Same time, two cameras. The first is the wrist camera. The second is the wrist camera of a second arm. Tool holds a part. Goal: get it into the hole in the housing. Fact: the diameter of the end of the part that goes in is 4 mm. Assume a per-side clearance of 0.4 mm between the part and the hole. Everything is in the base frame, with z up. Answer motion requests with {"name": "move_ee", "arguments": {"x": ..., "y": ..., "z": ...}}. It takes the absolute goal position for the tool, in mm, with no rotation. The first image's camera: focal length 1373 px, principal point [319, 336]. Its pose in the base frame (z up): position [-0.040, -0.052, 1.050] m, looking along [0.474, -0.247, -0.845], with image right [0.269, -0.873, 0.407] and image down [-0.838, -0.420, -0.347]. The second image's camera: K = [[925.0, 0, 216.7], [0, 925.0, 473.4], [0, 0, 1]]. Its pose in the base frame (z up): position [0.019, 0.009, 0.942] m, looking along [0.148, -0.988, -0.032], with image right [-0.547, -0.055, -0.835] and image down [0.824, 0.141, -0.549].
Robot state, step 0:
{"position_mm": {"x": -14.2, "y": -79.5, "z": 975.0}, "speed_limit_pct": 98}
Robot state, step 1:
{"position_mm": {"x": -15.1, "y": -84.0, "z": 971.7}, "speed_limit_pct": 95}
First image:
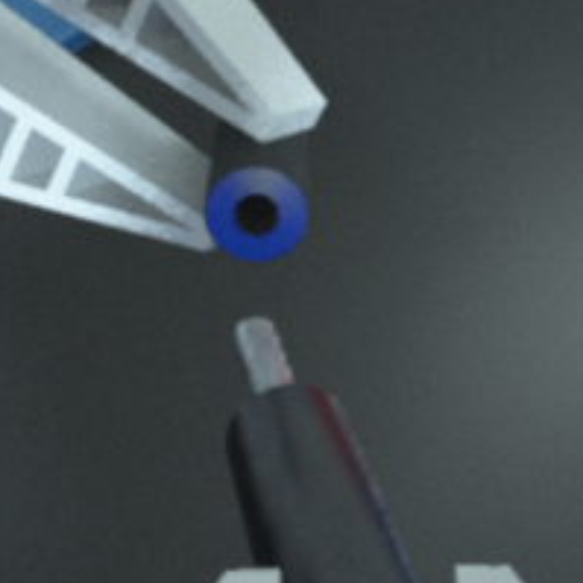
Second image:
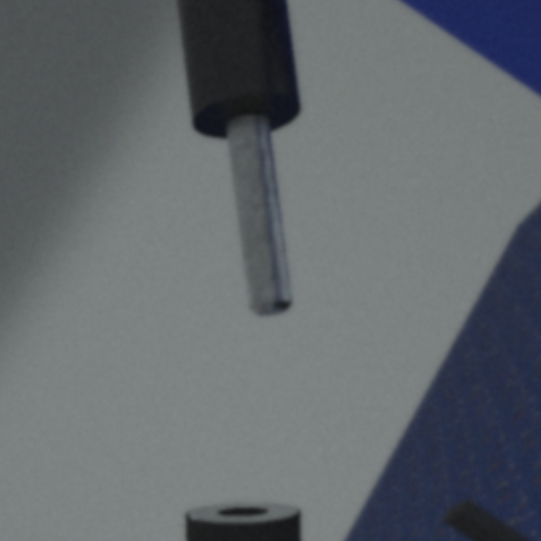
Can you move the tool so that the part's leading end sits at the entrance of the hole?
{"name": "move_ee", "arguments": {"x": 1.4, "y": -82.1, "z": 963.9}}

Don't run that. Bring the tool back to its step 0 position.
{"name": "move_ee", "arguments": {"x": -14.2, "y": -79.5, "z": 975.0}}
